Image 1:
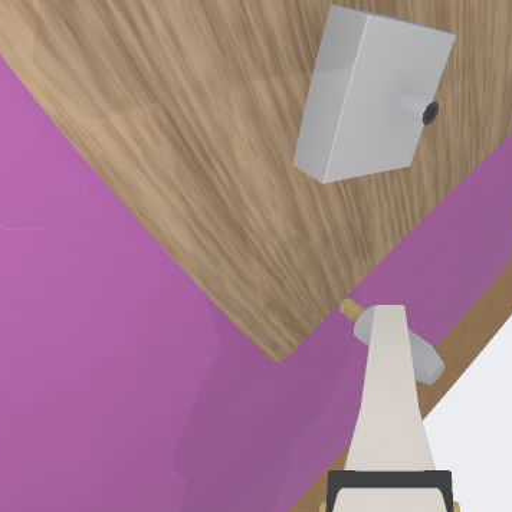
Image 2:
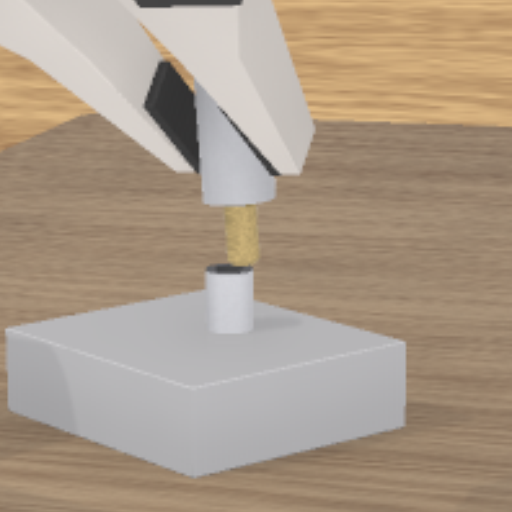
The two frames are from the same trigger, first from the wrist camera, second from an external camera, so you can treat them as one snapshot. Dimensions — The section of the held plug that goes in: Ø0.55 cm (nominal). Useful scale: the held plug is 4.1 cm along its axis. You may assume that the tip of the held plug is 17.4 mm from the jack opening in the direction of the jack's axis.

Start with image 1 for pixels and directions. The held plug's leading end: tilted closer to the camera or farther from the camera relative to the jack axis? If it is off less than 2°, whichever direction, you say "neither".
Farther
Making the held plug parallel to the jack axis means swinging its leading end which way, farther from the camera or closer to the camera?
Closer
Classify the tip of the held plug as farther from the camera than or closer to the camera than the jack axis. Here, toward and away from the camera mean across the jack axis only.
Closer
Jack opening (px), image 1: [430, 113]
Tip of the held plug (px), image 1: [343, 303]
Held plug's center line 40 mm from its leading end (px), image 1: [435, 373]
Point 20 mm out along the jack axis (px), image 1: [476, 135]
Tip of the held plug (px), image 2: [244, 263]
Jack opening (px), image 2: [229, 268]
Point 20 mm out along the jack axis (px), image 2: [228, 168]
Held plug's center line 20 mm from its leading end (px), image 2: [235, 145]
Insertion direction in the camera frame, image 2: [0.02, 0.95, 0.30]
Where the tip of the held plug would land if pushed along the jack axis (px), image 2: [244, 364]
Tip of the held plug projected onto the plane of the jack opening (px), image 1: [308, 276]
